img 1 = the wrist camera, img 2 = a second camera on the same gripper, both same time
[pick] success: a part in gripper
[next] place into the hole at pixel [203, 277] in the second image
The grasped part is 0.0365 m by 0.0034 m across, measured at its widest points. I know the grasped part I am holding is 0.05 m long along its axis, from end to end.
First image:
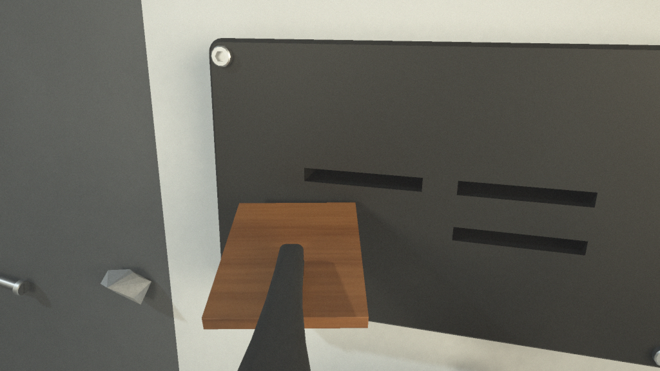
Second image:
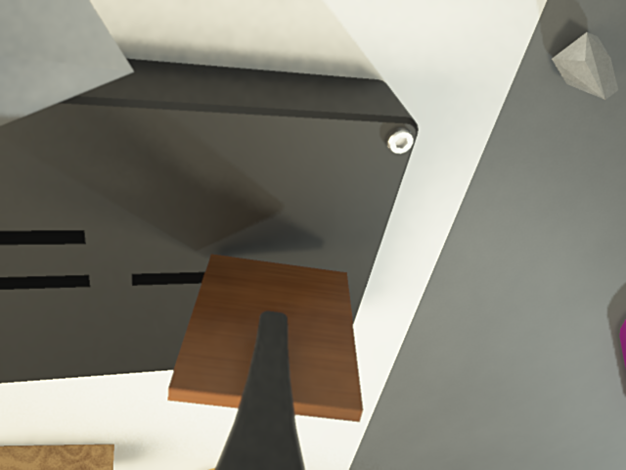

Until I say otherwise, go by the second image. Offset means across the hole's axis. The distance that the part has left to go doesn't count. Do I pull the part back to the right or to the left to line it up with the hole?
left
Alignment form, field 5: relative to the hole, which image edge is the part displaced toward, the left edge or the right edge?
Right edge
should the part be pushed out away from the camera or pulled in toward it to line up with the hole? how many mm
pushed out away from the camera, 4.5 mm
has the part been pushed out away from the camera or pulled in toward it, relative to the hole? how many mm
pulled in toward the camera, 4.5 mm
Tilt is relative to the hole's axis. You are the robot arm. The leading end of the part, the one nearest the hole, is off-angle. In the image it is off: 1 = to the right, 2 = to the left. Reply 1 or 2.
1
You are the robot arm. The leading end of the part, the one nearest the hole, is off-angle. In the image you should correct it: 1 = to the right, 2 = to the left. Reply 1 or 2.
2
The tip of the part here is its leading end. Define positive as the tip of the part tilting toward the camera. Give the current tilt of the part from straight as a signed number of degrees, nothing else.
-14
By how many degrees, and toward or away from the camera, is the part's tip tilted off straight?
14 degrees, away from the camera.
